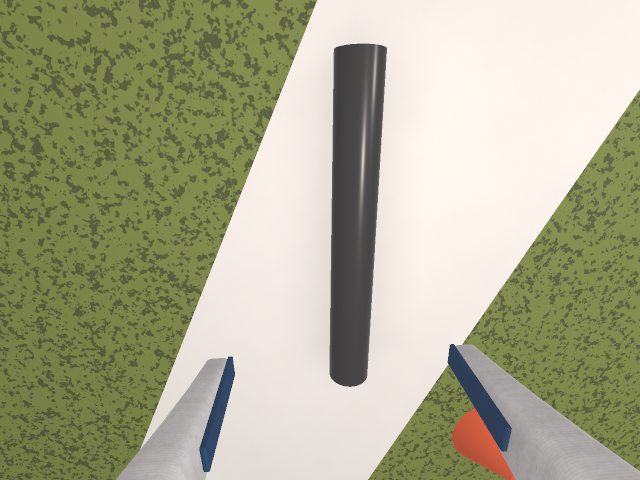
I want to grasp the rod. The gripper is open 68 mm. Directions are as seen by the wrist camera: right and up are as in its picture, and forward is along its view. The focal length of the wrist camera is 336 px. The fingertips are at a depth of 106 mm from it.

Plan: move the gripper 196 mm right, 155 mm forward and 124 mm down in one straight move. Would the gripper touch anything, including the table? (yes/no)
no
